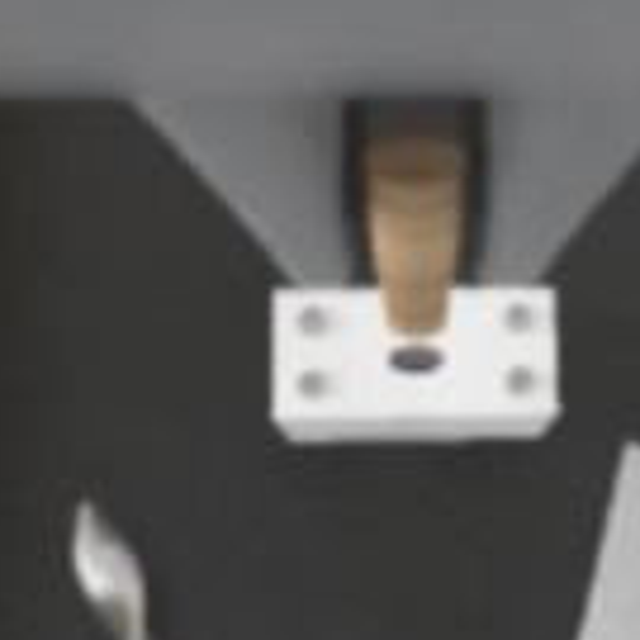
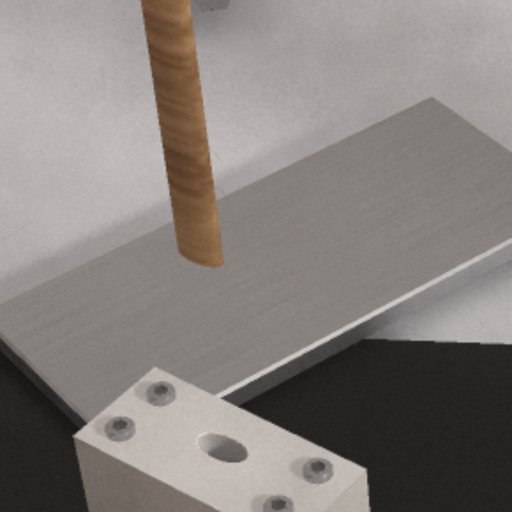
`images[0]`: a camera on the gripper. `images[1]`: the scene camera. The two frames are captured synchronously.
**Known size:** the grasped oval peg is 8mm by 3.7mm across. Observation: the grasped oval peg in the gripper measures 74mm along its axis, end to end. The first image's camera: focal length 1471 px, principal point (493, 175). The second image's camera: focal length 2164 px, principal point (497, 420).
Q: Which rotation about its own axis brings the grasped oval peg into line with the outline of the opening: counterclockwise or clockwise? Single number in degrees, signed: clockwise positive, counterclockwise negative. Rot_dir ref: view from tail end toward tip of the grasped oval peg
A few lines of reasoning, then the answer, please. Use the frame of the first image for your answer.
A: Across its tip, its midline runs from (385, 325) to (447, 324)
Matched to the opening, that would run from (385, 325) to (447, 324)
So it's rolled about 0°
So: 0
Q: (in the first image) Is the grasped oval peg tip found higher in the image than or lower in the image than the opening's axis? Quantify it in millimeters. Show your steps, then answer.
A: Tip at (416, 324), opening at (416, 359)
Gap along the axis ≈ 36.8 mm
Pushed straight in, it lands at (416, 367)
Its miss has a component of 8.1 px down in the image
Scale that way ≈ 6.61 px/mm
Offset = 8.1 / 6.61 = 1.2 mm
So: Lower, 1.2 mm
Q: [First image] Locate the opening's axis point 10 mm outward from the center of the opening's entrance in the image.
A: (416, 349)
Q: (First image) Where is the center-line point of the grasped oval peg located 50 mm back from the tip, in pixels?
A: (415, 230)
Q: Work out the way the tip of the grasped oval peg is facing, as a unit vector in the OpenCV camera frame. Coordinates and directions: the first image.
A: [-0.05, 0.27, 0.96]
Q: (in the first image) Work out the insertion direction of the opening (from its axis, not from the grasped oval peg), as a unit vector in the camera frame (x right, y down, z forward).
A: [-0.05, 0.27, 0.96]
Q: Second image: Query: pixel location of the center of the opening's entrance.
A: (222, 447)
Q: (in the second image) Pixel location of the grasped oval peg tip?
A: (200, 255)
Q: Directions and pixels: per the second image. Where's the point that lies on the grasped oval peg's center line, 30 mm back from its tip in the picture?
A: (175, 78)
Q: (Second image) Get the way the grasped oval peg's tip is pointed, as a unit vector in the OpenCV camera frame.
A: [0.02, 0.73, 0.69]
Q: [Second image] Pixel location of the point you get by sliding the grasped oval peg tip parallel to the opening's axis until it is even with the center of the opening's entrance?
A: (227, 442)
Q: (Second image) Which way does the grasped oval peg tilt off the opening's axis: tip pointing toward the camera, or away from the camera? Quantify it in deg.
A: 0°
